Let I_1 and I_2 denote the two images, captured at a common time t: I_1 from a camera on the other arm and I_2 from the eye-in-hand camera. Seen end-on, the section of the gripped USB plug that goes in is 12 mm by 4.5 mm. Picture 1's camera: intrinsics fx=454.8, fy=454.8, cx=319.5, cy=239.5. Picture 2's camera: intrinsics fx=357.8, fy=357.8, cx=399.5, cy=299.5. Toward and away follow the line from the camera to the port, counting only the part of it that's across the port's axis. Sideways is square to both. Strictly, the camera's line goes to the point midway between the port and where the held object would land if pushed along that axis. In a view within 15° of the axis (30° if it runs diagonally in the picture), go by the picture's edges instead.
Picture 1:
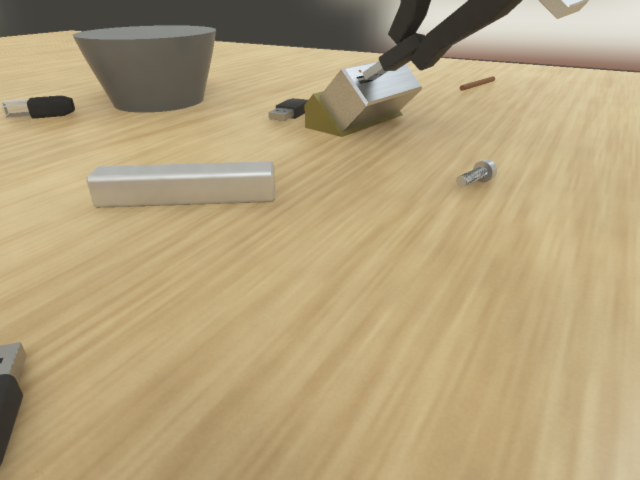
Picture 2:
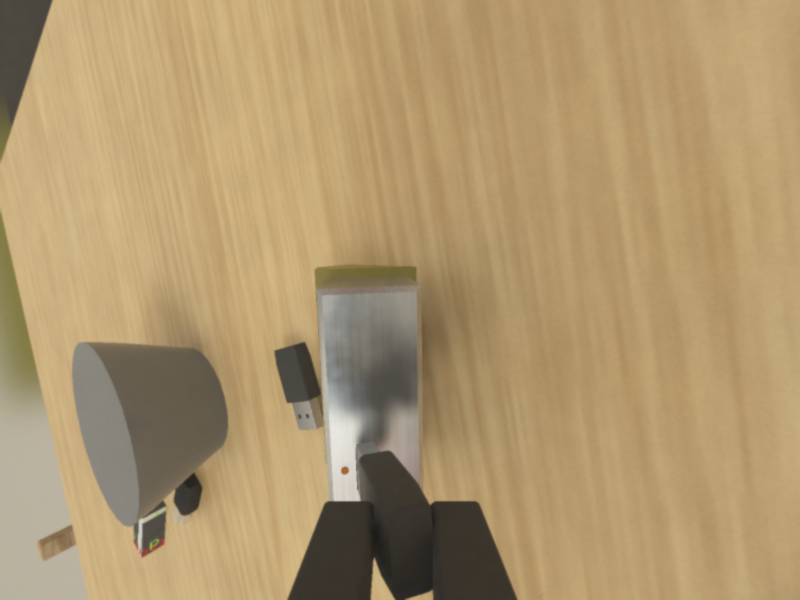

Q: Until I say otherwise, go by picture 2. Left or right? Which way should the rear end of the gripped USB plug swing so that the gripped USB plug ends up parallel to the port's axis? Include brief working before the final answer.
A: Tip at (365, 466)
30 mm back along its center line: (403, 534)
If it were straight, that would be at (371, 578)
The difference has a component of 34.4 px right
At about 6.03 px/mm, that's 34.4 / 6.03 = 5.7 mm
Its rear end leans asin(5.7 / 30) = 11° that way, so its tip points left
Answer: Left
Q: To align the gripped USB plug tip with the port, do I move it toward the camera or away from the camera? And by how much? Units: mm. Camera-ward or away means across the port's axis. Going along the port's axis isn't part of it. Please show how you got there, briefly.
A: Picture 2: tip at (365, 466), port at (365, 468)
Picture 1: tip at (368, 76), port at (365, 78)
Let g be the gap along the axis, d the offset away from picture 2's camera, and s the offset to the right in picture 2
s ≈ 0.1 mm
In picture 2 it looks -0.3 mm out along the axis: 0.56 g + 0.83 d = -0.3
In picture 1 it looks 2.2 mm out along the axis: 0.84 g - 0.5 d - 0.19 s = 2.2
Solving: g = 1.7 mm, d = -1.5 mm
Answer: 1.5 mm away
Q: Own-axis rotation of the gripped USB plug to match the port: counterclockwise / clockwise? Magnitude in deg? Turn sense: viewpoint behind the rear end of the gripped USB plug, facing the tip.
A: 1° counterclockwise
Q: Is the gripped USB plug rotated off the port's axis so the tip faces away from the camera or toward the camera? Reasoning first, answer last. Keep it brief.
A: Tip at (365, 466)
30 mm back along its center line: (403, 534)
If it were straight, that would be at (371, 578)
The difference has a component of 33.5 px toward the camera
At about 5.22 px/mm, that's 33.5 / 5.22 = 6.4 mm
Its rear end leans asin(6.4 / 30) = 12° that way, so its tip points away from the camera
Answer: Away
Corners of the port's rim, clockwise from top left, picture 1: (355, 77), (369, 73), (374, 80), (360, 84)
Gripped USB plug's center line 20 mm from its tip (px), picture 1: (399, 56)
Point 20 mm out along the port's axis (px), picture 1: (387, 52)
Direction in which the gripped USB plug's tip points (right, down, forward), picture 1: [-0.73, 0.31, 0.61]
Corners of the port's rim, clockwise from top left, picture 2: (355, 446), (374, 445), (375, 489), (357, 490)
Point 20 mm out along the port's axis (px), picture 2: (368, 530)
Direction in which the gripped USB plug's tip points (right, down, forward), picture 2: [-0.30, 0.07, 0.95]
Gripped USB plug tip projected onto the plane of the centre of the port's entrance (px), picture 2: (365, 462)
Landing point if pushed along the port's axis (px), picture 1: (366, 78)
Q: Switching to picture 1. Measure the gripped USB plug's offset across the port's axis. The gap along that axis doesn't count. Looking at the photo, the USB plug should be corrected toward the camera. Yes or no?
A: Yes
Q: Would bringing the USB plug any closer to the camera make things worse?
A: No
